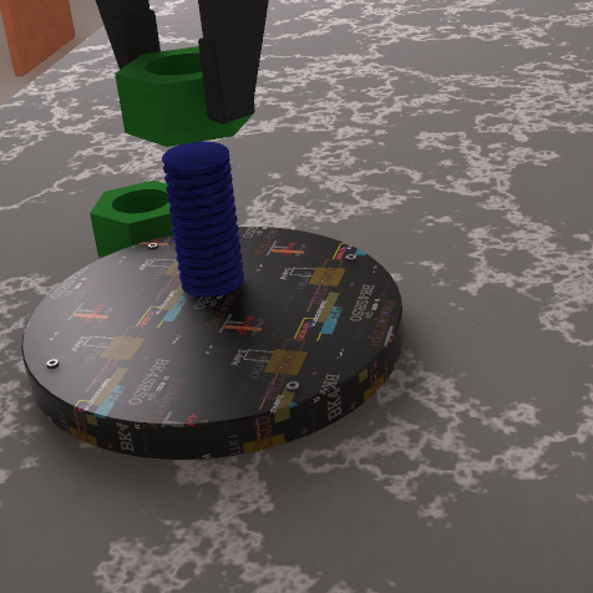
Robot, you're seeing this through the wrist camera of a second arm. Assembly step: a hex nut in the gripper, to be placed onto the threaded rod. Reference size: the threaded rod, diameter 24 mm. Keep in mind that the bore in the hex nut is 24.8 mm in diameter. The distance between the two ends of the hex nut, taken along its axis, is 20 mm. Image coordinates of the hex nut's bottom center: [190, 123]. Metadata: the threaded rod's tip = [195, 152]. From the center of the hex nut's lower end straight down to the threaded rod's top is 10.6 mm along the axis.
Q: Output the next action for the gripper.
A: It's lined up and straight, so guide it straight on.
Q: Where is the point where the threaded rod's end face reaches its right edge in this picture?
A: [226, 149]
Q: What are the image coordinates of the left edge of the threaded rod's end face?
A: [163, 156]
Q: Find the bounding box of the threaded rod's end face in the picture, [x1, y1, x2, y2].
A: [163, 141, 226, 165]
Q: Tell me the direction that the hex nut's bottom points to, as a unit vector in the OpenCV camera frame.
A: [0.07, 0.87, 0.48]
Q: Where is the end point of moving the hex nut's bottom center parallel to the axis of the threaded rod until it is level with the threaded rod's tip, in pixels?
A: [194, 152]
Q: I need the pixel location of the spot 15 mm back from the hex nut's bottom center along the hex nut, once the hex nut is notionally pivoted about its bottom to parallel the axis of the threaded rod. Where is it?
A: [185, 80]
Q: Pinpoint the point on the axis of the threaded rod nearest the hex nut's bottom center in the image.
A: [191, 123]
